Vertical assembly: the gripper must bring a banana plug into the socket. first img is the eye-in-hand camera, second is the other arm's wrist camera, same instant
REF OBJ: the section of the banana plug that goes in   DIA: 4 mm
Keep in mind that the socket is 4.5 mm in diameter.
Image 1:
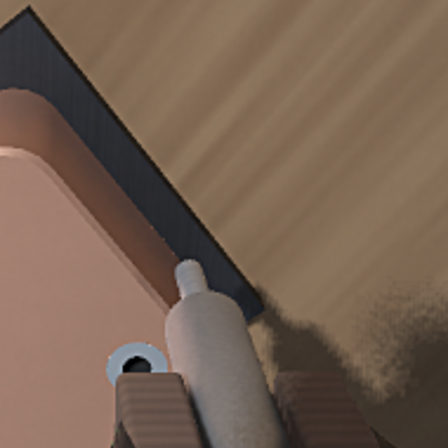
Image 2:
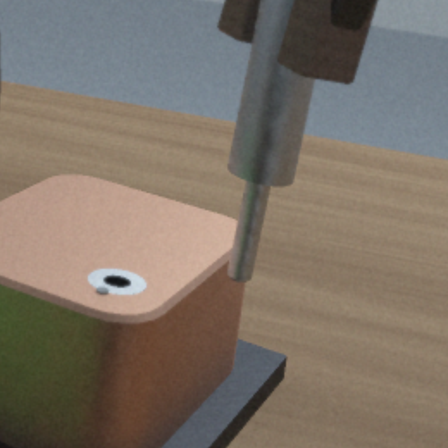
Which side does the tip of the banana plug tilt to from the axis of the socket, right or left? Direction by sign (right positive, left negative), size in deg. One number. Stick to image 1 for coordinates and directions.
-2
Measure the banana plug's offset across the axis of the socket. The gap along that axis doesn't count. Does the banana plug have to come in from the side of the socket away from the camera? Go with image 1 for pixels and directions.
No
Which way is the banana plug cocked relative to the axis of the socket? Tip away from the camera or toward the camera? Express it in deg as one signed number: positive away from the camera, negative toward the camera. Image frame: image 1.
2
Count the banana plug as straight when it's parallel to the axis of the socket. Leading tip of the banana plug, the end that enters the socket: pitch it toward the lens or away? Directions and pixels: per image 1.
Toward the lens
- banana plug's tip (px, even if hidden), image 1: [188, 270]
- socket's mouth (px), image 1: [136, 368]
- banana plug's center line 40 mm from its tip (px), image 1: [229, 414]
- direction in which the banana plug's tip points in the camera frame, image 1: [-0.01, -0.46, 0.89]
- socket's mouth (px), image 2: [117, 281]
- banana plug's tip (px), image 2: [238, 278]
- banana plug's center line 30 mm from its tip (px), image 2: [275, 101]
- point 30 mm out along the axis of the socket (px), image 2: [139, 101]
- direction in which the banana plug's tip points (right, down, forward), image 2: [-0.16, 0.97, 0.18]
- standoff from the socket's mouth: 2 mm
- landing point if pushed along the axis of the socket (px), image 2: [236, 292]
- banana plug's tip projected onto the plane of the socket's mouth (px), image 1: [187, 263]
